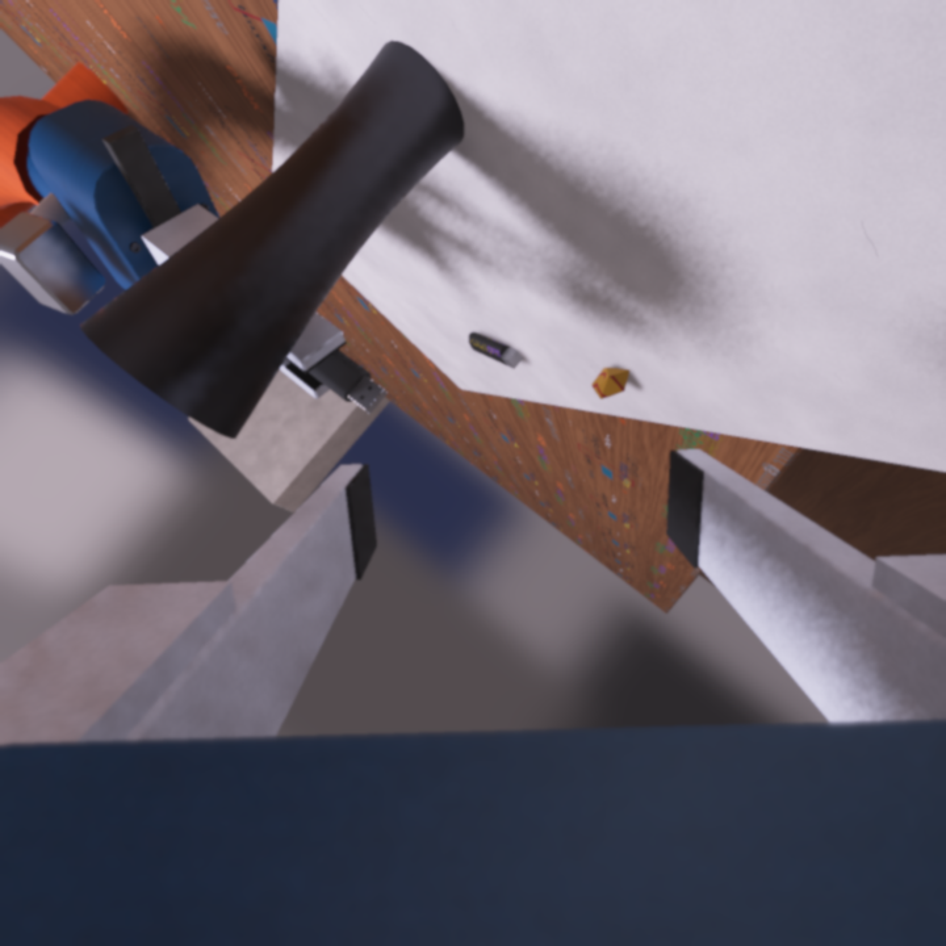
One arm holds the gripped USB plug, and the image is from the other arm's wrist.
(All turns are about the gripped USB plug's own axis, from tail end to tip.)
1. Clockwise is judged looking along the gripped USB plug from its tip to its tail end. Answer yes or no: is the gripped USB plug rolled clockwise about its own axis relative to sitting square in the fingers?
No
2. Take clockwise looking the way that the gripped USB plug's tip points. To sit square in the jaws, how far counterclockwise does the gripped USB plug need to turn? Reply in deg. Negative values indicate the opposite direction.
+18
